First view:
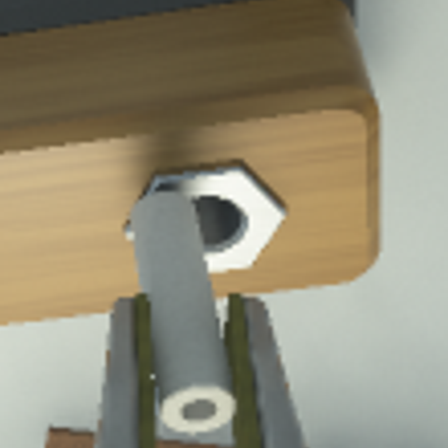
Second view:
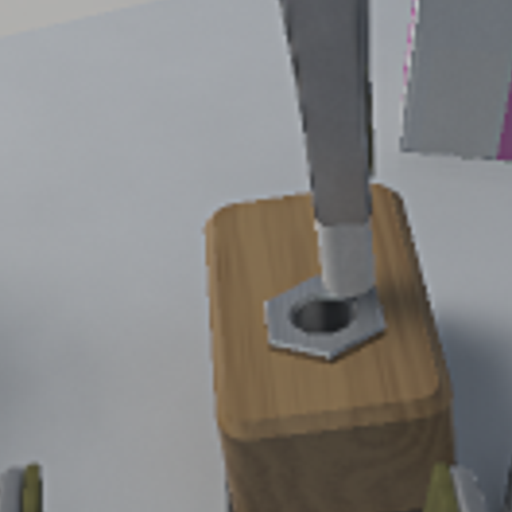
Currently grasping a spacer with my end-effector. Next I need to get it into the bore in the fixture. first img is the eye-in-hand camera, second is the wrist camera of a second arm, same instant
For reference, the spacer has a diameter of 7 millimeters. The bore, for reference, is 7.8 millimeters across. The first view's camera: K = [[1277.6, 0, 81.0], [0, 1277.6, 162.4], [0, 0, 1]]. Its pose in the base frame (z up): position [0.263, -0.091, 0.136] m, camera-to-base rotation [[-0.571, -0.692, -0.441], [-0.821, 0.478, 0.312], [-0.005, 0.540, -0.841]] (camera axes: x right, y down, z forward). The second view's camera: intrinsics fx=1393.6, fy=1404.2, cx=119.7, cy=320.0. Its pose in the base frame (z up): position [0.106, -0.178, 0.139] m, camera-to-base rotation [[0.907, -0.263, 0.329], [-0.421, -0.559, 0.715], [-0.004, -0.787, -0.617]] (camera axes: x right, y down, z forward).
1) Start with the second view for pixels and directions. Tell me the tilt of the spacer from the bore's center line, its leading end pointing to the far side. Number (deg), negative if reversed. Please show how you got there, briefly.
If it were straight, the spacer would be seen about 53° from end-on
It's seen about 49° from end-on
Its tail end leans 53 - 49 = 4° to the near side, so its leading end points to the far side
Answer: 4
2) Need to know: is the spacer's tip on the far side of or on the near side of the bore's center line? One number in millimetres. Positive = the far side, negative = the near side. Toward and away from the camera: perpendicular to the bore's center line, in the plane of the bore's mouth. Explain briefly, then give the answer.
The second view: leading end at [349, 279], bore at [323, 312]
The first view: leading end at [162, 215], bore at [205, 226]
Let g be the gap along the axis, d the offset away from the second view's camera, and s the offset to the right in the second view
s ≈ 3.9 mm
In the second view it looks 4.0 mm out along the axis: 0.78 g + 0.62 d - 0.01 s = 4.0
In the first view it looks -4.3 mm across the axis (right is positive): -1.0 d + 0.04 s = -4.3
Solving: g = 1.6 mm, d = 4.5 mm
Answer: 4.5
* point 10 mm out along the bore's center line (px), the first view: [215, 297]
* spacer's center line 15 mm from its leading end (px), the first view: [183, 326]
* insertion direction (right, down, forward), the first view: [-0.02, -0.68, 0.73]
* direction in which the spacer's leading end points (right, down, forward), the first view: [-0.08, -0.67, 0.74]
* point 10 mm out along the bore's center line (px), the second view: [316, 251]
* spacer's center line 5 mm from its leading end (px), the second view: [346, 250]
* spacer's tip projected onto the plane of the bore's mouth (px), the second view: [350, 289]
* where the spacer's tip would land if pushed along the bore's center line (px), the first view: [161, 204]
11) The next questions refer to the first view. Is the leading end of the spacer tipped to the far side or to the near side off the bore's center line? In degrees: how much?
0 deg
